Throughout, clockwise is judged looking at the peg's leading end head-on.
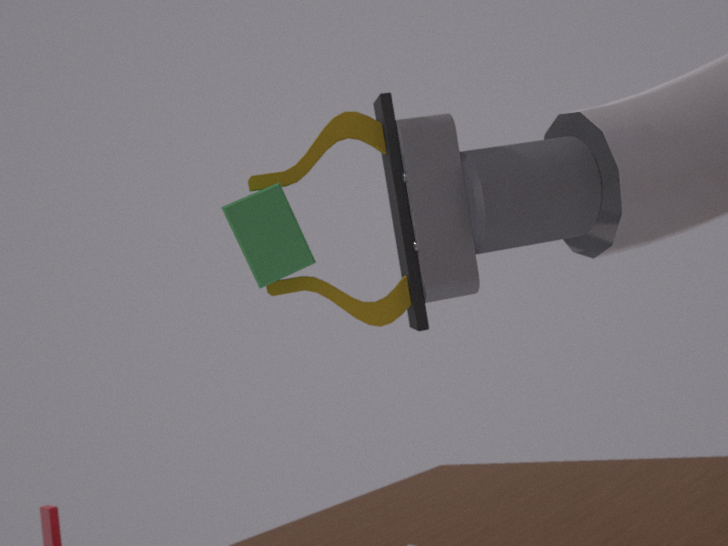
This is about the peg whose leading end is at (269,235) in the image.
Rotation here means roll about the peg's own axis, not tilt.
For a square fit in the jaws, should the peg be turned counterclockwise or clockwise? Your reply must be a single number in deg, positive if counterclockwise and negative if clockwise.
-15
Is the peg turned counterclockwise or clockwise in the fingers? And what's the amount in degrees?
counterclockwise, 15 degrees
